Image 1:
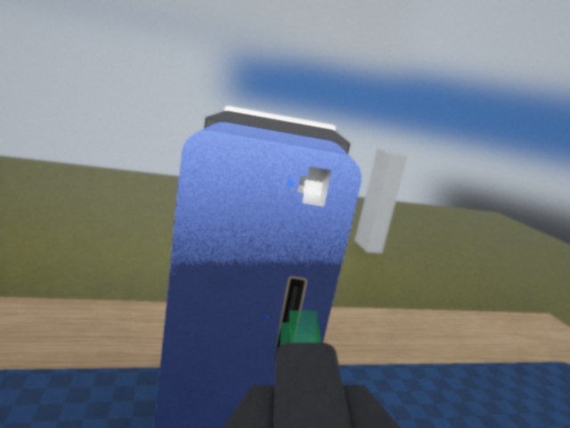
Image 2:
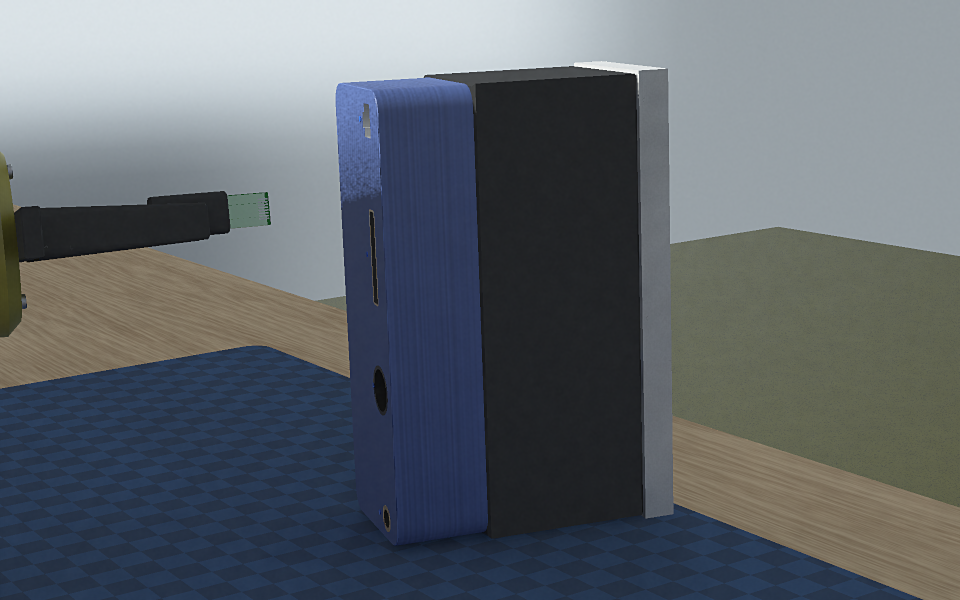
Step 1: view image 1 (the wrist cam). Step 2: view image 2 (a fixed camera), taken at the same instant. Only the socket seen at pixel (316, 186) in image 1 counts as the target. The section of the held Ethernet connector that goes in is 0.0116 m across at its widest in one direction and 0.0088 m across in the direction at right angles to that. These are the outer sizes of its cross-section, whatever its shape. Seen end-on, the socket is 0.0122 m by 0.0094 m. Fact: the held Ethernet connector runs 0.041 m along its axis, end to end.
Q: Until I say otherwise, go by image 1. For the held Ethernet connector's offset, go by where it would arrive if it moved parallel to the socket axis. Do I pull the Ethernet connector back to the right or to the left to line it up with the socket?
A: right

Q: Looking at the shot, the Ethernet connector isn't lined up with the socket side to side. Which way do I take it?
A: Right

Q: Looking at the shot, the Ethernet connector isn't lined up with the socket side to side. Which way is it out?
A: Left

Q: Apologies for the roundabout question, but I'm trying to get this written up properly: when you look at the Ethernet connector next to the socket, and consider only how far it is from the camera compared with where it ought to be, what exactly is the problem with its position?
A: It's too far from the camera

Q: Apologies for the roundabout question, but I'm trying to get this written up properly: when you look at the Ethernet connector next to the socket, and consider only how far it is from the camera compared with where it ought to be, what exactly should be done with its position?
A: Move it closer to the camera

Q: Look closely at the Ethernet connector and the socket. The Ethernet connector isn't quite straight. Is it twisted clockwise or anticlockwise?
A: anticlockwise

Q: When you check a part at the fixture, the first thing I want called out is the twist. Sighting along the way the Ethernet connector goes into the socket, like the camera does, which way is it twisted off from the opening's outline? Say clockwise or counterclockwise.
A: counterclockwise
